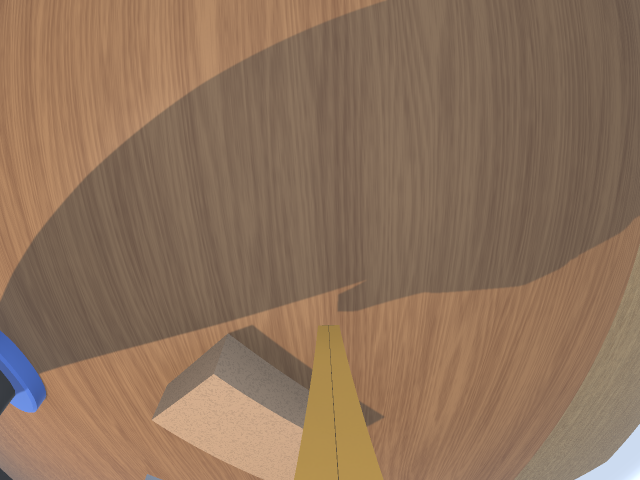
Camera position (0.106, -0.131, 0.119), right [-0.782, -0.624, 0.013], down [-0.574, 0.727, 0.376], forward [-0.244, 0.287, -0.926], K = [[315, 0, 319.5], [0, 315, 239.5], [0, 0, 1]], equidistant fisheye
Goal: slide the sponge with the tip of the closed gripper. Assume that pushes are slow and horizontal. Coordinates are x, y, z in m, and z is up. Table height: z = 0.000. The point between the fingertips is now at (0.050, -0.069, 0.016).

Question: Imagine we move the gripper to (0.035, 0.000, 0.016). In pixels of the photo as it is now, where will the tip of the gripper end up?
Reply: (268, 418)

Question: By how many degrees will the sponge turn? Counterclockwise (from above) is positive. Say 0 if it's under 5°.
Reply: 0
